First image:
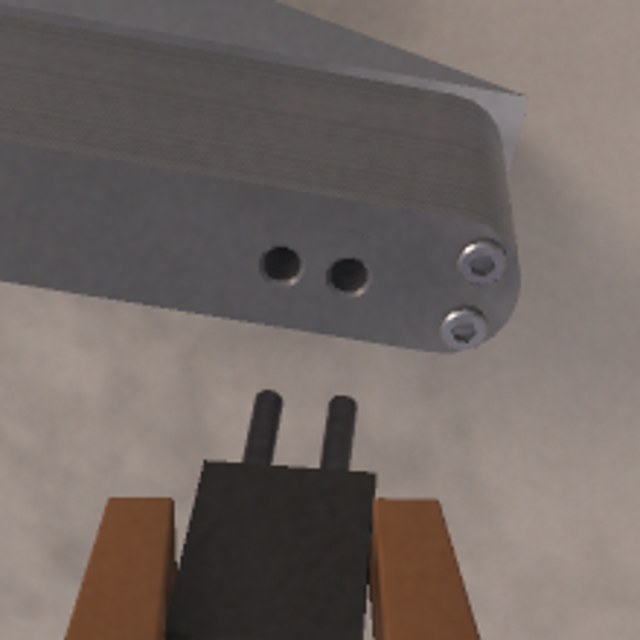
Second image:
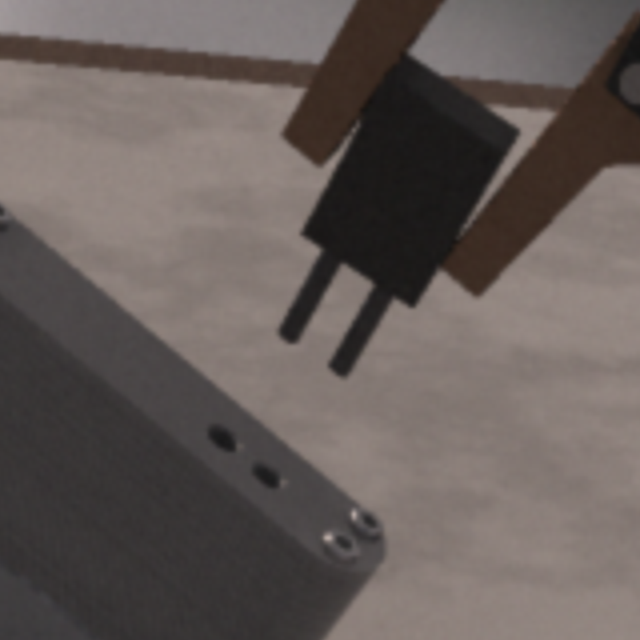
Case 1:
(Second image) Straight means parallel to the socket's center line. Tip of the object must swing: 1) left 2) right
1

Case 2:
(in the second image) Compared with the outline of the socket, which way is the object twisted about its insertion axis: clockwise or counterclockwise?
It's twisted counterclockwise.

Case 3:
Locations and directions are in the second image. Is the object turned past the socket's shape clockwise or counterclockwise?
counterclockwise

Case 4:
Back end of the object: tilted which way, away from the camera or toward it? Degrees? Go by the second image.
Toward the camera, 2.7°

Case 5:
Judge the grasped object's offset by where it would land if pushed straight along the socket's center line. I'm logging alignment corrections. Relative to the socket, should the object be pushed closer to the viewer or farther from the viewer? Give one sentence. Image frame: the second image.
It should be pushed farther from the viewer.

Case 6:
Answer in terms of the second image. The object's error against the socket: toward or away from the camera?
Toward
